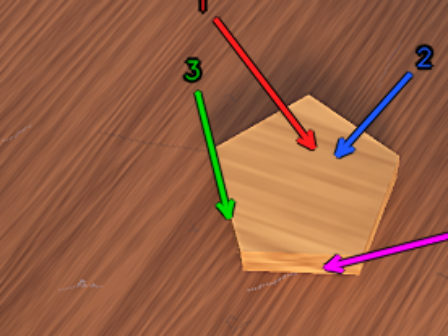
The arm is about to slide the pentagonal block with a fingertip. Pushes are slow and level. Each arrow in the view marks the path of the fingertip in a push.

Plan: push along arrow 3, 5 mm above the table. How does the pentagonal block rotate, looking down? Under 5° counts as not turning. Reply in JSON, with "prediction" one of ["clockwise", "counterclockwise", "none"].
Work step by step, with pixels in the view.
The push goes from [197, 93] to [228, 216].
In the view, it goes mostly down.
The center of mass is at [304, 190].
The push's line passes left of the center of mass.
Pushing down, left of the center of mass, turns it counterclockwise.
Answer: {"prediction": "counterclockwise"}
